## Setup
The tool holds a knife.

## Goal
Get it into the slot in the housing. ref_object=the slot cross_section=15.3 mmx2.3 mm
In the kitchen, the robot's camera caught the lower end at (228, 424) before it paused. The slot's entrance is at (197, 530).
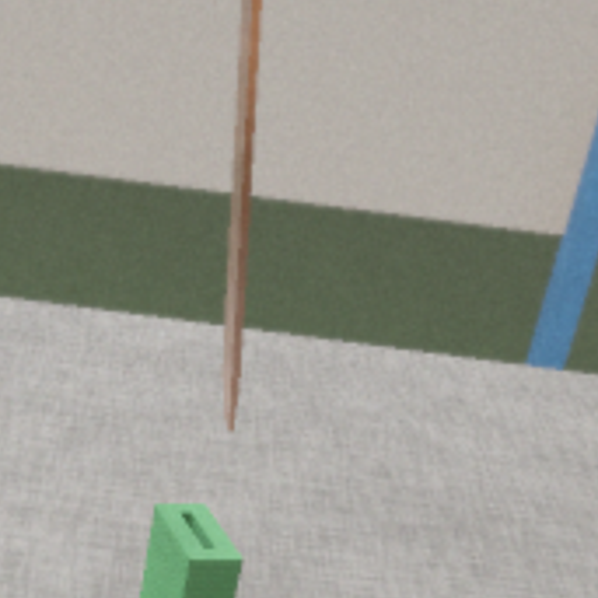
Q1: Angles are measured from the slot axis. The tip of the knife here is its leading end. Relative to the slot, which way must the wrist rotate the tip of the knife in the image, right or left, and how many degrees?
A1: Left, 7.4 degrees
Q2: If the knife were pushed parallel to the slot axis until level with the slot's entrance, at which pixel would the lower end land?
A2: (209, 524)
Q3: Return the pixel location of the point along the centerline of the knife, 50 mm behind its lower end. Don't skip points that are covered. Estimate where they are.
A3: (245, 105)
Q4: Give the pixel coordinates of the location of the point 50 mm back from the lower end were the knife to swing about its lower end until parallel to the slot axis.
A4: (286, 112)
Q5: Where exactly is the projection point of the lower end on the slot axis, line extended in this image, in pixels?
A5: (216, 430)
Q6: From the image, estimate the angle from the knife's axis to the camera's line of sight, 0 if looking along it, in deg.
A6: 75.6°
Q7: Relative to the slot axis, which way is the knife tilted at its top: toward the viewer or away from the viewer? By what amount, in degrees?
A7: Away, 5.1°
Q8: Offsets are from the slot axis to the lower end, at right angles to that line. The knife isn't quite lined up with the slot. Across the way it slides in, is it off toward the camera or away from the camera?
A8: away
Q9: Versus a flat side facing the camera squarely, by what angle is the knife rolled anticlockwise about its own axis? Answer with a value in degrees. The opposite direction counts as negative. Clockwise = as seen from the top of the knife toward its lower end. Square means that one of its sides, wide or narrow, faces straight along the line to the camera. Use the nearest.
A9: +6.4
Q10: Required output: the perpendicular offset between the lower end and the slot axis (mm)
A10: 4.2 mm
